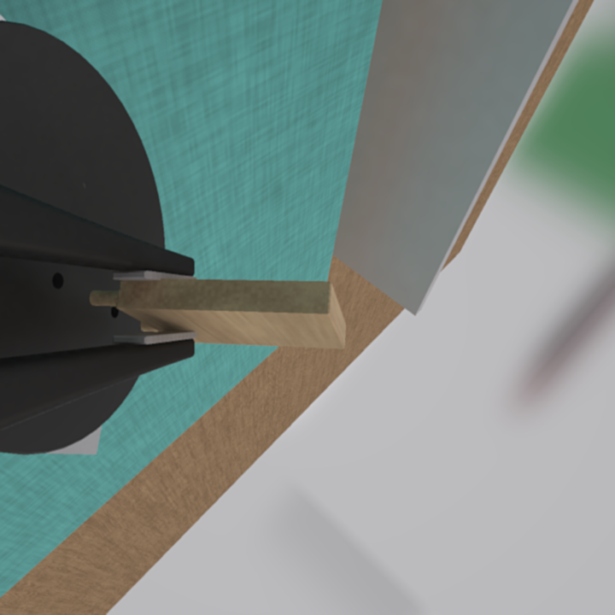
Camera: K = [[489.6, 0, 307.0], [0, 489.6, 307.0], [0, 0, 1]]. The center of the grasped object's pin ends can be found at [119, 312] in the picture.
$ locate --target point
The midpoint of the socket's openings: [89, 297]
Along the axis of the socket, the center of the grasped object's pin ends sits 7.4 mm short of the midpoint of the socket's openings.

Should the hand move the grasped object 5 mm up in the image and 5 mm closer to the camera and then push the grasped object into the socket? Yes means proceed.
Yes. It's already straight, so go ahead.

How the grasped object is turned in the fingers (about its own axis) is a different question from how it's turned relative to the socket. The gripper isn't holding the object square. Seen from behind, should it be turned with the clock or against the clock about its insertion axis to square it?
It should be turned against the clock.

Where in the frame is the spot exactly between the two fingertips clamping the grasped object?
[182, 307]

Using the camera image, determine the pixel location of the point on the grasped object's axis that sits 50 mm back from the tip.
[267, 317]

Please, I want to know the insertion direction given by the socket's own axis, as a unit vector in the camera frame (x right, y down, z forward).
[-0.98, -0.02, 0.18]

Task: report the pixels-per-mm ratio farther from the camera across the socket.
1.9

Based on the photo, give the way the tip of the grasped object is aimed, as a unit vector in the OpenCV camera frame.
[-0.98, -0.03, 0.18]

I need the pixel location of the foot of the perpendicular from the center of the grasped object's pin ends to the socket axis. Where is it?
[110, 297]

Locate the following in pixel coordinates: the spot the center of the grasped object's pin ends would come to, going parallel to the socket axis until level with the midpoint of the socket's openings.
[99, 312]
